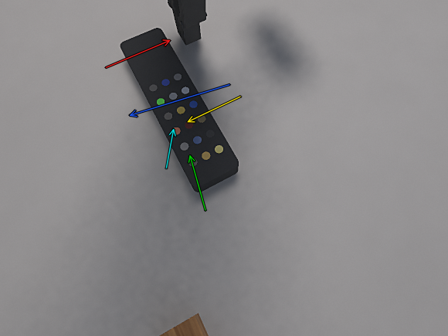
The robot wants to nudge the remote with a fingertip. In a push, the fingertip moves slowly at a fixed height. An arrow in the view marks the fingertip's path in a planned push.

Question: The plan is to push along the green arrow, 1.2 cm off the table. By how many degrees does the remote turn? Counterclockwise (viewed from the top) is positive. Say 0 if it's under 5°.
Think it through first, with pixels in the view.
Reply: The push goes from (205, 210) to (190, 155).
In the view, it goes mostly up.
The center of mass is at (176, 104).
The push's line passes through the center of mass.
Pushing up, through the center of mass, slides it with almost no turn.
Answer: 0
